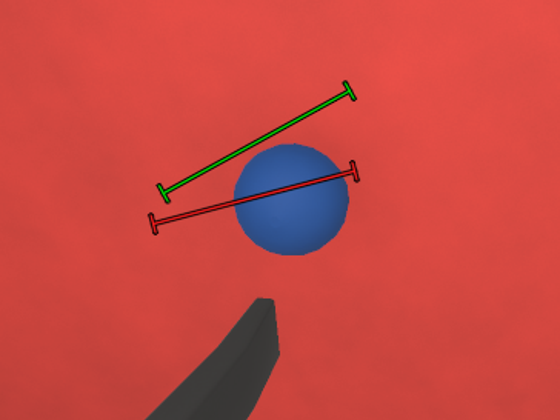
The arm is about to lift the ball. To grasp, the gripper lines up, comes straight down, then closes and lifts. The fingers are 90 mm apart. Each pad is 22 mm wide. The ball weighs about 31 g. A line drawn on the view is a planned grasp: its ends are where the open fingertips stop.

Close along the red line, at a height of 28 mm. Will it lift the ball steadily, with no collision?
Yes
